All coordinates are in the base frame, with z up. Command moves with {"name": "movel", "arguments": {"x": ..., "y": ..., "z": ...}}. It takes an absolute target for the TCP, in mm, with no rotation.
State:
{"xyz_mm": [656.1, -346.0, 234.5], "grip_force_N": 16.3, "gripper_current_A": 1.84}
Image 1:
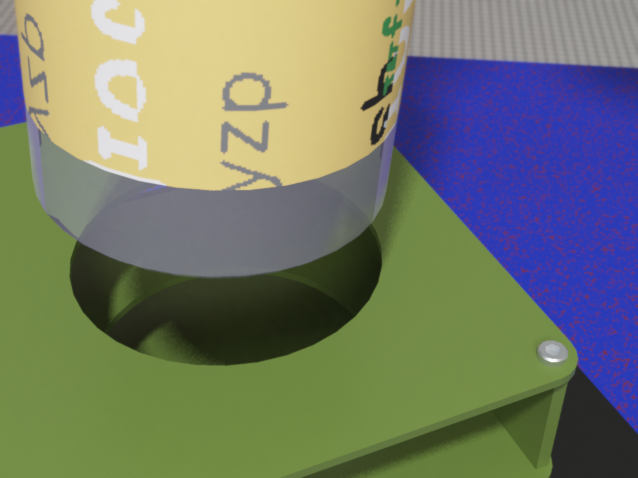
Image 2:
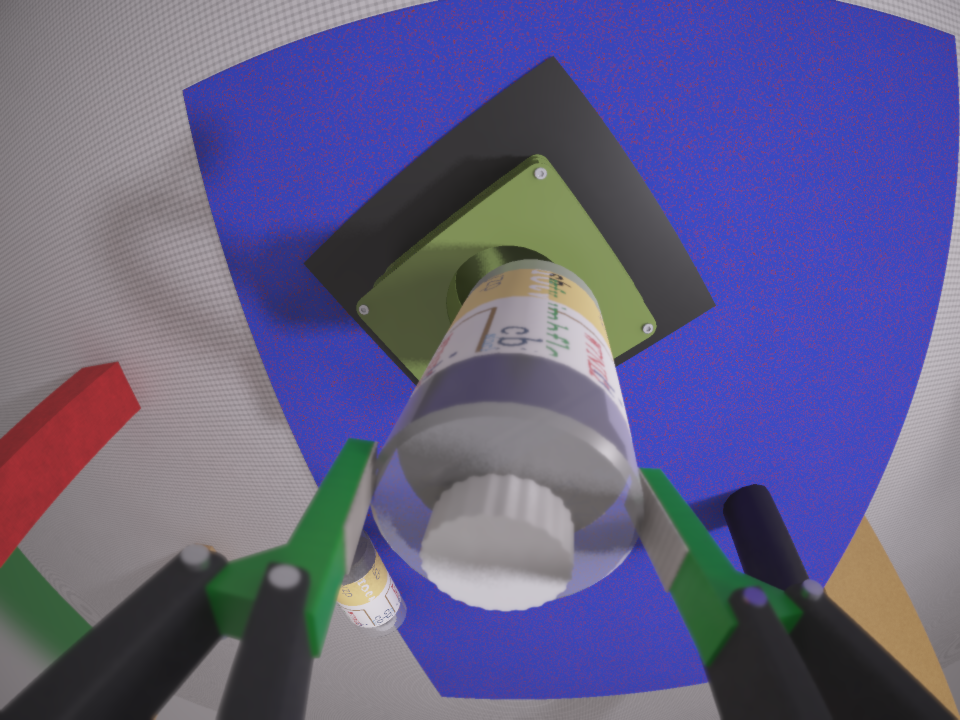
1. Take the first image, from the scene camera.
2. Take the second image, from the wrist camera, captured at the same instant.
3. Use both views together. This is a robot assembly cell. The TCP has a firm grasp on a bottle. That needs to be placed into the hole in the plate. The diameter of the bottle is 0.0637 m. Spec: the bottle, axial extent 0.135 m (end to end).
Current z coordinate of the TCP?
234.5

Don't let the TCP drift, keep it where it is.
{"name": "movel", "arguments": {"x": 656.1, "y": -346.0, "z": 234.5}}
